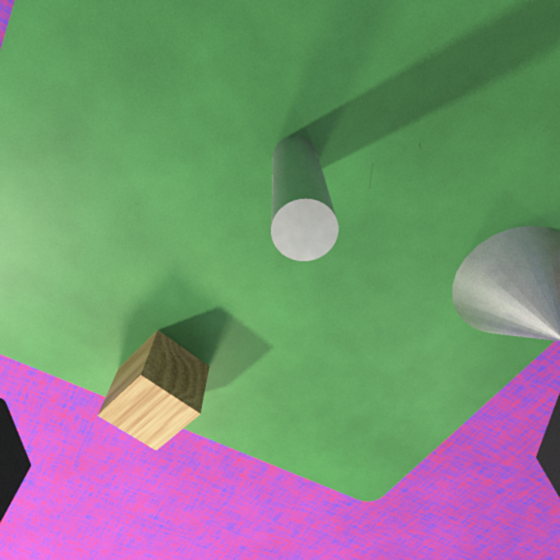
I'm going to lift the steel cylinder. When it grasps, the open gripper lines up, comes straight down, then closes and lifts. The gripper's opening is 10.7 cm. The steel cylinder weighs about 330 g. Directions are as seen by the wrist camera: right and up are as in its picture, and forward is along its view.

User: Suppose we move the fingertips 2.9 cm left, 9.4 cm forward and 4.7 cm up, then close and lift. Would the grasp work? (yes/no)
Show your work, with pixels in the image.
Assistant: Open fingertips: (77, 241) and (341, 236)
Their height above the table: 7.3 cm
Way in: clear.
The fingers overlap it by 2.3 cm from their tips.
They only catch its edge, so the first finger pushes it aside.
Answer: no

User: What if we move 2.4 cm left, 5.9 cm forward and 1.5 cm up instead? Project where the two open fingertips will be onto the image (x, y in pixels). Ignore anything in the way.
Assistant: (46, 330) and (371, 324)

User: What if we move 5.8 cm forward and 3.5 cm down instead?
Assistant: (117, 483) and (446, 478)
